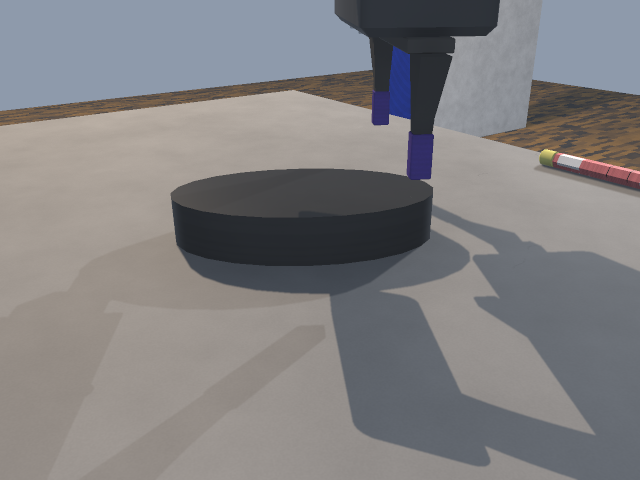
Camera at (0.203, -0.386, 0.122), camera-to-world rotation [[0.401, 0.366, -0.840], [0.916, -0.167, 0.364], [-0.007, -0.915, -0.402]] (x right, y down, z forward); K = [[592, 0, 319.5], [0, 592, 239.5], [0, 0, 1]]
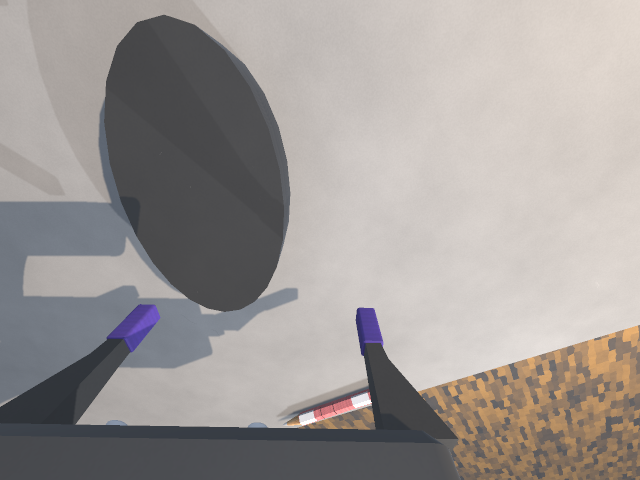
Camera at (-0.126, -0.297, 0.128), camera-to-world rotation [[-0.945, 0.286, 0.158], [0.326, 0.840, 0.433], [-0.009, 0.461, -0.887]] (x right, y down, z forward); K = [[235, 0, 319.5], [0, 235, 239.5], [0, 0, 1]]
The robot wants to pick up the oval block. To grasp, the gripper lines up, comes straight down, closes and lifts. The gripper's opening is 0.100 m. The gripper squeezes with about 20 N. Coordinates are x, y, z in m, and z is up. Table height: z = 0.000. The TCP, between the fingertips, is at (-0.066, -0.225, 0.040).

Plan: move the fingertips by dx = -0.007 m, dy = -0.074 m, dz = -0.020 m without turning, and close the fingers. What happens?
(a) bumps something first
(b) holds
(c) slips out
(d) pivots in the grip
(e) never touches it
b
